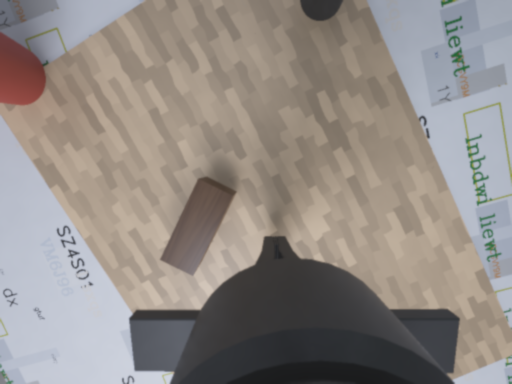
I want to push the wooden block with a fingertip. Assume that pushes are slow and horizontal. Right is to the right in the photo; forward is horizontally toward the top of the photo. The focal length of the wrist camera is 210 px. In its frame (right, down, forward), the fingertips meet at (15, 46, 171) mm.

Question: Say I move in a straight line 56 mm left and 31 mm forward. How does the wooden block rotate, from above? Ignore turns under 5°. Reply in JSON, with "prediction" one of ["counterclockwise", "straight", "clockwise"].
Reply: {"prediction": "counterclockwise"}

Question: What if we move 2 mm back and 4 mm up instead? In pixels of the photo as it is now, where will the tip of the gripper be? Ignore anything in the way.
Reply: (275, 252)

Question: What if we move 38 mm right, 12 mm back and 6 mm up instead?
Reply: (323, 265)

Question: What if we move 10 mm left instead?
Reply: (262, 248)
